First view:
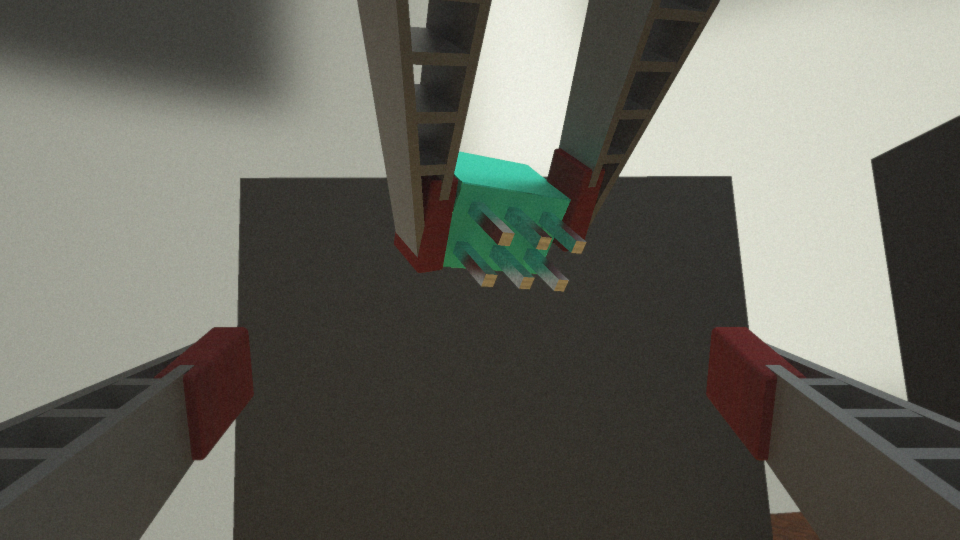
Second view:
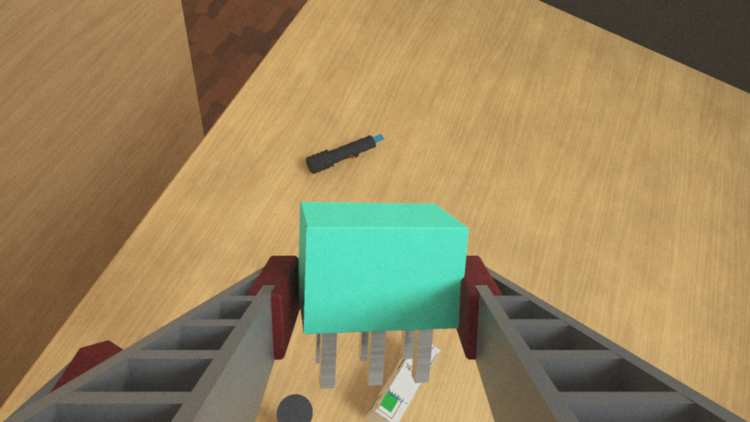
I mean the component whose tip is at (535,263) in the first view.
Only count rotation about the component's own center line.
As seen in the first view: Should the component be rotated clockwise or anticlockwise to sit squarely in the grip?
Anticlockwise
